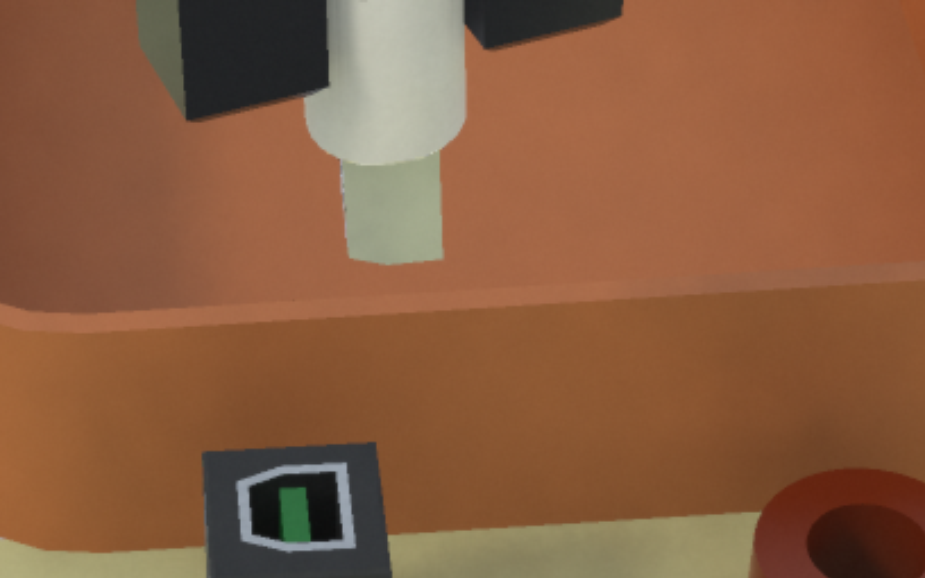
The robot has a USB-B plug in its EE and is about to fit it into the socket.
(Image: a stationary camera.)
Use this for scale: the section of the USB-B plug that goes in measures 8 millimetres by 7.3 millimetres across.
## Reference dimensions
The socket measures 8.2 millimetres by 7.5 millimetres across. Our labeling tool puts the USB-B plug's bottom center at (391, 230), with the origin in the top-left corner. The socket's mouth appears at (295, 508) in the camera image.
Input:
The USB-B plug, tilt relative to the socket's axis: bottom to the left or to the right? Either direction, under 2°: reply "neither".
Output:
Right
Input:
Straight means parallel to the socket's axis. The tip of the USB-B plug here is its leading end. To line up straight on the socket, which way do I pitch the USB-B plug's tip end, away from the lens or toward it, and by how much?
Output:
Toward the lens, 4.3°
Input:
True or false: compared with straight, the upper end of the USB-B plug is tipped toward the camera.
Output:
True
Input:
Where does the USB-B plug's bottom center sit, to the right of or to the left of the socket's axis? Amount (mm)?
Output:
7.7 mm right
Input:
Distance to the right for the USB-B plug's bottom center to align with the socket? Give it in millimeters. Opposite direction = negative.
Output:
-7.7
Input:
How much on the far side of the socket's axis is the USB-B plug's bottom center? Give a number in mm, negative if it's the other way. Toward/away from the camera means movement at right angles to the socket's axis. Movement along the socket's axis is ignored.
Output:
6.8
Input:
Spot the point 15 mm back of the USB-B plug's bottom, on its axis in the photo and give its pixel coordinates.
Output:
(384, 87)
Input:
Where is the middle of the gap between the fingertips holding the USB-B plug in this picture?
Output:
(380, 44)
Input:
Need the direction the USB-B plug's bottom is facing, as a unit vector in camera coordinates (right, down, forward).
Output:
[0.10, 0.61, 0.79]
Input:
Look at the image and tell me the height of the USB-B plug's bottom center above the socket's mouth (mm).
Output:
24.4
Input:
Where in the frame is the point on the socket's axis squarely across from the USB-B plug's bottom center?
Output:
(292, 287)
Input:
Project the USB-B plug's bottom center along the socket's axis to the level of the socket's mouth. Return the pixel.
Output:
(387, 452)
